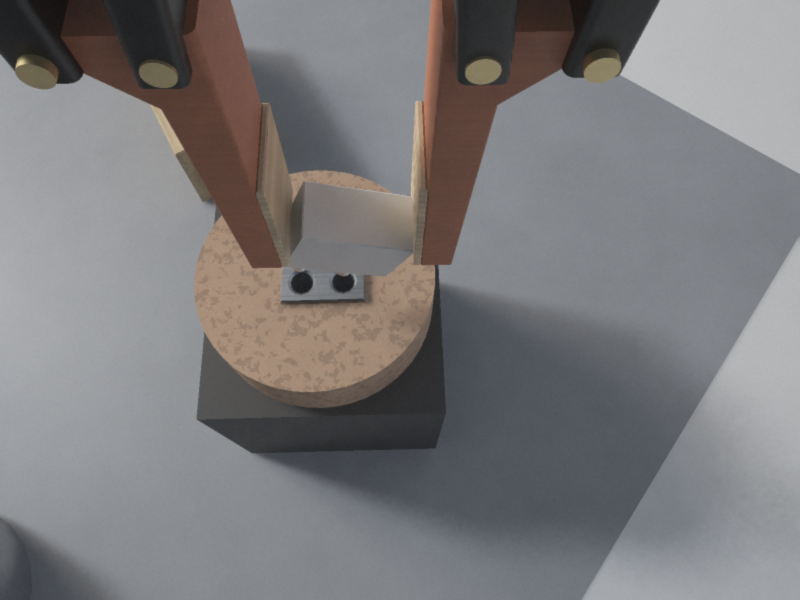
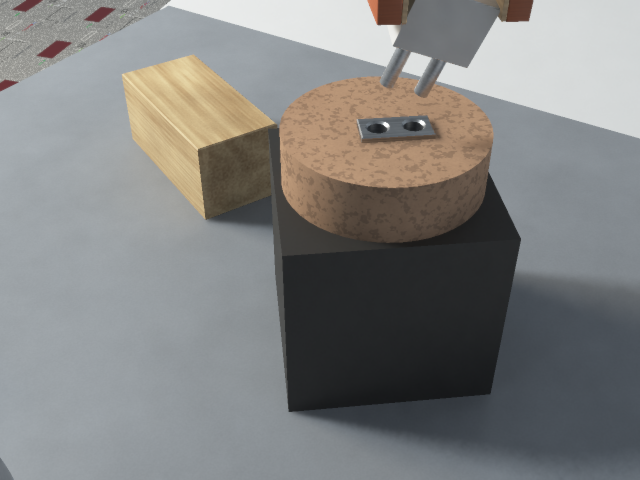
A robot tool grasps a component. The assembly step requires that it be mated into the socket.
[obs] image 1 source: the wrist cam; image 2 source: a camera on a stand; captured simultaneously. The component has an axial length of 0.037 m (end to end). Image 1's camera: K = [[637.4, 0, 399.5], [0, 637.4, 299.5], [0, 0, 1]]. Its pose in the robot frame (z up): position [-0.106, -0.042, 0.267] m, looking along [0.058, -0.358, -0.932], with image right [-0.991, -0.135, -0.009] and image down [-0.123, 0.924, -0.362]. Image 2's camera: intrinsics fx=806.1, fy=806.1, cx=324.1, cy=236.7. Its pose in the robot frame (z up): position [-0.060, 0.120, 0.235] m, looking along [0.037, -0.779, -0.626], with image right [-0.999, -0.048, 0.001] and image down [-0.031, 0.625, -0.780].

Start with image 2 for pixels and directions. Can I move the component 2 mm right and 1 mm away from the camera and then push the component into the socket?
Not yet. That move goes the wrong way. Tilt the component's back end 21 degrees left and 3 degrees away from the camera, pivoting on its bottom. Shift the component 2 mm left and 1 mm away from the camera. Then guide it straight in.
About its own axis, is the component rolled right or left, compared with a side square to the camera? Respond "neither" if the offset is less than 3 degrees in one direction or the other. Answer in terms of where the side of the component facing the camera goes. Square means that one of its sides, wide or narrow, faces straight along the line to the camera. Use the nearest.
Right
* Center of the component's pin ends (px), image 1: (321, 265)
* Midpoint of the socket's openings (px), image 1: (322, 281)
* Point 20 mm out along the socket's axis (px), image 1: (312, 251)
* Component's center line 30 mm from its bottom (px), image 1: (351, 227)
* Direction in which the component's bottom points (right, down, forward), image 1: [-0.34, 0.23, 0.91]
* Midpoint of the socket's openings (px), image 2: (395, 125)
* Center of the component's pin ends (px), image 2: (403, 88)
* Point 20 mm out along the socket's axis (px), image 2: (399, 70)
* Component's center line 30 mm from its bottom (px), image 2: (447, 6)
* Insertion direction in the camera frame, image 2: [0.00, 0.78, 0.63]
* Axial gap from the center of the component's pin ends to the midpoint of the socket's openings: 14 mm
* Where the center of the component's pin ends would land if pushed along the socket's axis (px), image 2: (401, 128)
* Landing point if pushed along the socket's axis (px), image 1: (327, 286)
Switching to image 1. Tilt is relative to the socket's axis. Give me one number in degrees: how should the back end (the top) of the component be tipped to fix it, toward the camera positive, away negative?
-13°
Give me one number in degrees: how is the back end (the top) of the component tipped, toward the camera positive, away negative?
+13°
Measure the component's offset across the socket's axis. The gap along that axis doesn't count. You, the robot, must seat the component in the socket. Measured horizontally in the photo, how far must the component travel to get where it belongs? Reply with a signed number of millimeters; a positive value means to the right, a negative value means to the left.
-1 mm
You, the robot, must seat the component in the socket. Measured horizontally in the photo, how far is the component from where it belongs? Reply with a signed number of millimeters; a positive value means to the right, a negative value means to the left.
+1 mm
